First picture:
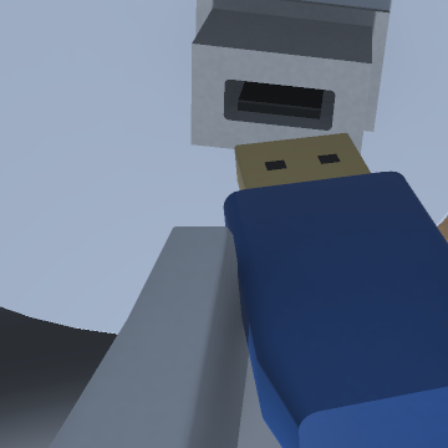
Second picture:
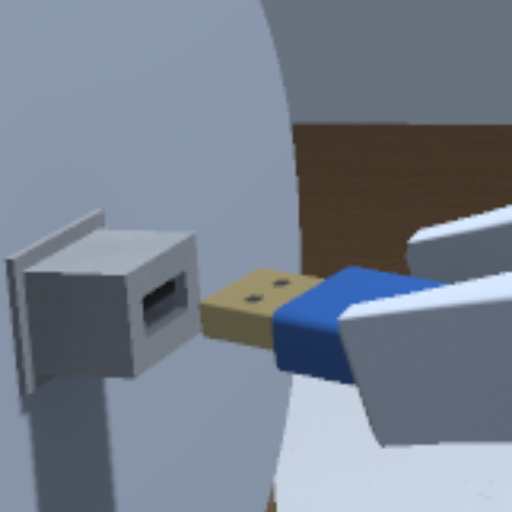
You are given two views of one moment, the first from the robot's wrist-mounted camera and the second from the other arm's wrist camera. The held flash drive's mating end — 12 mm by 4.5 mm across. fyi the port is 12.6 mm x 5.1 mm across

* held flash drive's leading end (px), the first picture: (292, 157)
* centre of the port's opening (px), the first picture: (279, 105)
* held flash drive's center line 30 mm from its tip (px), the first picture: (368, 337)
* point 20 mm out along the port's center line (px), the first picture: (257, 193)
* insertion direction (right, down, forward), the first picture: [0.01, -0.50, 0.87]
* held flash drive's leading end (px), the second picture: (230, 301)
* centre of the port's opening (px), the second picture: (165, 304)
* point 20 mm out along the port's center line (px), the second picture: (322, 310)
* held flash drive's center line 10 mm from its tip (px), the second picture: (299, 314)
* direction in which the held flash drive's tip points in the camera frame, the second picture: [-0.88, -0.16, 0.46]
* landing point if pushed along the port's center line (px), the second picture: (155, 298)
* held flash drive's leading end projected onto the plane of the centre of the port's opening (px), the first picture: (299, 118)
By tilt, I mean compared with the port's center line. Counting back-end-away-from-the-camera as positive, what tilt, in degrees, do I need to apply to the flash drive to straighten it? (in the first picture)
5 degrees
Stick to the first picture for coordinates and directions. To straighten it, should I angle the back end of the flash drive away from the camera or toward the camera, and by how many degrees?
Away from the camera, 5 degrees
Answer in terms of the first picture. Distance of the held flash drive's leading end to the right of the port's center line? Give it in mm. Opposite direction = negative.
2.7
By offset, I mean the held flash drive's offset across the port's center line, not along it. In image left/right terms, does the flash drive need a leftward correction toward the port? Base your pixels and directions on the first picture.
Yes
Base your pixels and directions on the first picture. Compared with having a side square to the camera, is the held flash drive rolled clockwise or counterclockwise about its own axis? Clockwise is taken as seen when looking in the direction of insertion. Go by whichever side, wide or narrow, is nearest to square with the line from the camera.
clockwise
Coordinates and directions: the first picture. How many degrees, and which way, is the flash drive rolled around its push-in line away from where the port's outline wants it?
7° counterclockwise.
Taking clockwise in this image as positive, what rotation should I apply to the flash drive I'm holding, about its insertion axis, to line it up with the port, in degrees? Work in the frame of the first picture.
+7°
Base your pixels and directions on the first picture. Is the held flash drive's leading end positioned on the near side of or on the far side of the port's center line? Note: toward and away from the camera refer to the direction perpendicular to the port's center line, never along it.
far side
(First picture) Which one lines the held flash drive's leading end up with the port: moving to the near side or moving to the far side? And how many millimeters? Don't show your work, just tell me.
near side, 1.1 mm
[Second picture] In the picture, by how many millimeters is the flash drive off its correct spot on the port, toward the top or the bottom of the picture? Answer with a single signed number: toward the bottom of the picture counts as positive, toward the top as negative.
-0.6 mm
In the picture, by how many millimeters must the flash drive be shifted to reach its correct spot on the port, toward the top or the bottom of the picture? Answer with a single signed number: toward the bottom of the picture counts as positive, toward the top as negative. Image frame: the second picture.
+0.6 mm
